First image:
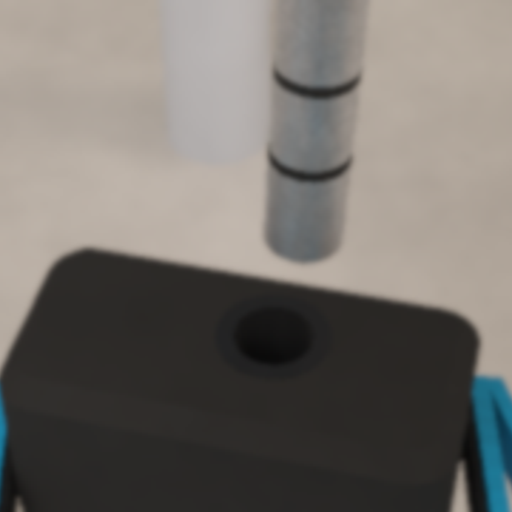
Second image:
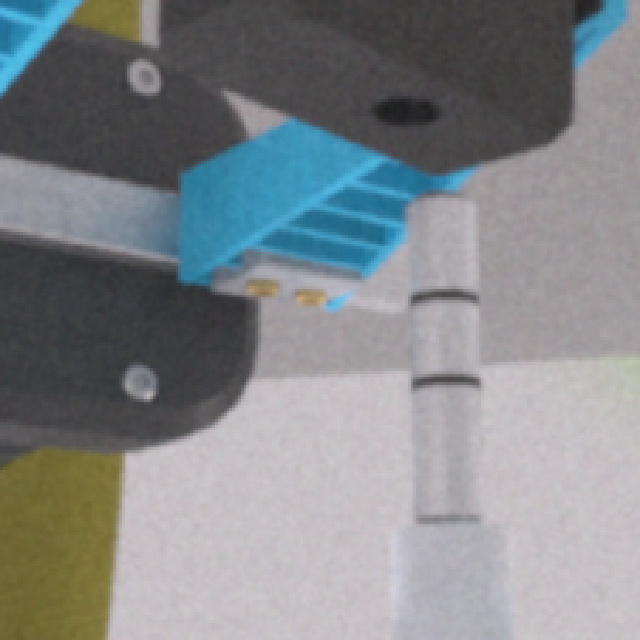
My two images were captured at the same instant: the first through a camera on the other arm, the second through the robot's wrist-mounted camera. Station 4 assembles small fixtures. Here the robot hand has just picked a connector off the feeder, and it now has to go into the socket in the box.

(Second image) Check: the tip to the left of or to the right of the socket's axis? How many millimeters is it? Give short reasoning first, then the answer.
Tip at (440, 198), socket at (406, 111)
Gap along the axis ≈ 8.0 mm
Pushed straight in, it lands at (441, 109)
Its miss has a component of 34.7 px right
Scale that way ≈ 11.0 px/mm
Offset = 34.7 / 11.0 = 3.2 mm
Final answer: 3.2 mm right
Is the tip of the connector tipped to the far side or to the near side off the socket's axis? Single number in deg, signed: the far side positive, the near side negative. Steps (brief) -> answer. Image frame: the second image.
If it were straight, the connector would be seen about 72° from end-on
It's seen about 72° from end-on
Its rear end leans 72 - 72 = 0°
Final answer: 0
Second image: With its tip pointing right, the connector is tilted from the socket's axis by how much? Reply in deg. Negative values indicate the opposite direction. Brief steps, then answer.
Tip at (440, 198)
30 mm back along its center line: (449, 529)
If it were straight, that would be at (437, 529)
The difference has a component of 12.3 px right
At about 10.94 px/mm, that's 12.3 / 10.94 = 1.1 mm
Its rear end leans asin(1.1 / 30) = 2° that way, so its tip points left
Final answer: -2
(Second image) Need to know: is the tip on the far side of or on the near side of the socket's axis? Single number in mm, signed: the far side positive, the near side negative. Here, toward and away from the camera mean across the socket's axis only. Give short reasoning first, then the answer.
The second image: tip at (440, 198), socket at (406, 111)
The first image: tip at (302, 244), socket at (273, 336)
Let g be the gap along the axis, d the offset away from the second image's camera, and s the offset to the right in the second image
s ≈ 3.2 mm
In the second image it looks 7.2 mm out along the axis: 0.93 g + 0.36 d = 7.2
In the first image it looks 7.3 mm out along the axis: 0.69 g - 0.59 d + 0.42 s = 7.3
Solving: g = 8.0 mm, d = -0.7 mm
Final answer: -0.7
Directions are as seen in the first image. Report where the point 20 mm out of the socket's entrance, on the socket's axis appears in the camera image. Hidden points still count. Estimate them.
(277, 145)
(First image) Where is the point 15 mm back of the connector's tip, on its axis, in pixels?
(315, 89)
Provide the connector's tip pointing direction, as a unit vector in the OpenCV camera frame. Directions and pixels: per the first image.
[-0.03, 0.67, 0.74]
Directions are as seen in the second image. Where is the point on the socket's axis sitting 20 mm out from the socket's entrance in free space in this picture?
(404, 332)
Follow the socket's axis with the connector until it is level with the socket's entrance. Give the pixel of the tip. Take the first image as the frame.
(299, 315)
